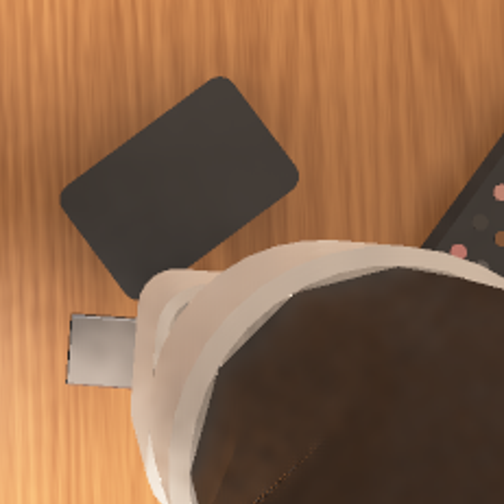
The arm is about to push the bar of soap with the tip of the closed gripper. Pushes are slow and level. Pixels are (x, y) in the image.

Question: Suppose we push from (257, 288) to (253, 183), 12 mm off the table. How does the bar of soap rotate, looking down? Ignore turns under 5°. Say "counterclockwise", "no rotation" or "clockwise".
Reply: counterclockwise

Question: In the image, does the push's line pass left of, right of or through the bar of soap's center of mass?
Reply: Right of it

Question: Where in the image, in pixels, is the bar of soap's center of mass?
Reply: (175, 188)
